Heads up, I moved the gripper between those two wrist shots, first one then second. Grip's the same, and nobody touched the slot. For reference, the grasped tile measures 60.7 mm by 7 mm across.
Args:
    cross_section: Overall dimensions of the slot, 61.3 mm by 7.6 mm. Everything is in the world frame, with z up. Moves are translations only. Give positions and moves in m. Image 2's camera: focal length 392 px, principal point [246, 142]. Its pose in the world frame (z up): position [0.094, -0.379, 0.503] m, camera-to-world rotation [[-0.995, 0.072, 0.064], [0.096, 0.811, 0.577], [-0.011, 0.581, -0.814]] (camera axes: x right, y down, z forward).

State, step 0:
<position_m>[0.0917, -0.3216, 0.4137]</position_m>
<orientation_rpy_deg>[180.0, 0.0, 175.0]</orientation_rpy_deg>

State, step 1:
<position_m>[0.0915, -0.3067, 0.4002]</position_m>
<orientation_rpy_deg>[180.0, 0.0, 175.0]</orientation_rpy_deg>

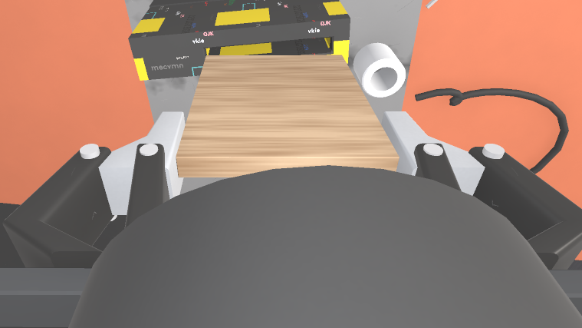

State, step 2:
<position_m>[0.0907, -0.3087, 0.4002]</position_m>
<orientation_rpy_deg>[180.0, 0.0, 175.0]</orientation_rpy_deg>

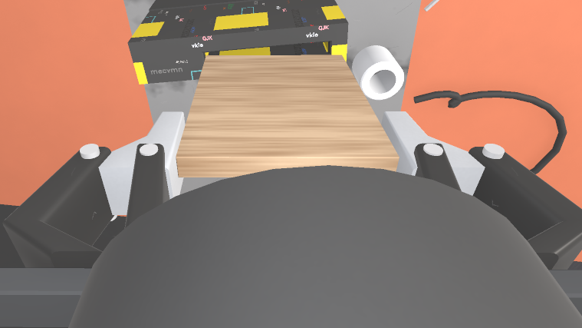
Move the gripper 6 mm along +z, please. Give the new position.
[0.0907, -0.3087, 0.4062]
